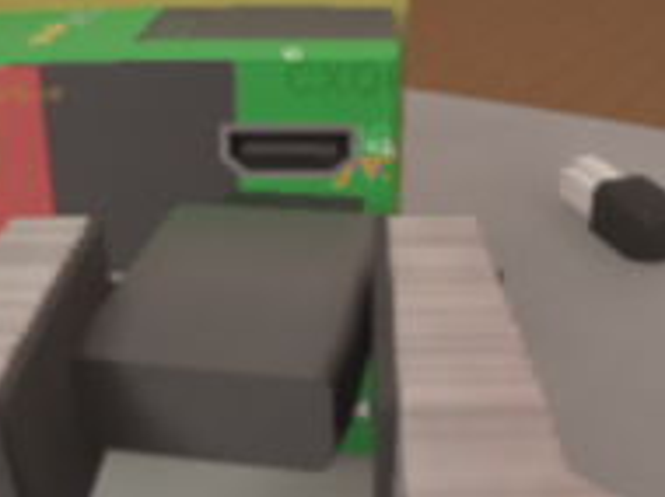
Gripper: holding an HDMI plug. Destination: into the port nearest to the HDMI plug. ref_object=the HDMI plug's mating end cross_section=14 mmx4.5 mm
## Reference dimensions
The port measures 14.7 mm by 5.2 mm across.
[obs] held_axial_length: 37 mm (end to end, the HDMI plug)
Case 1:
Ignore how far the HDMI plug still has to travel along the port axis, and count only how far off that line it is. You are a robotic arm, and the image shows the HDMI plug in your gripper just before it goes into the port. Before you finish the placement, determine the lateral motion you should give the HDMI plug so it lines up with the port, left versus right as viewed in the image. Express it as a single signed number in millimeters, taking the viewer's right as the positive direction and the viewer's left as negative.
-2.1 mm

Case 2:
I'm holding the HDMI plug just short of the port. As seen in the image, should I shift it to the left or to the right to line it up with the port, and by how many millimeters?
To the left, 2.1 mm

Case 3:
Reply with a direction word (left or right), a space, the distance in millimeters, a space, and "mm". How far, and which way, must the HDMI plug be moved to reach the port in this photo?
left 2.1 mm

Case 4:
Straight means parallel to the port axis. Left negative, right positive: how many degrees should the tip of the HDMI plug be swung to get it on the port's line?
-8°

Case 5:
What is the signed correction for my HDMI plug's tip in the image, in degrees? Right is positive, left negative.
-8°
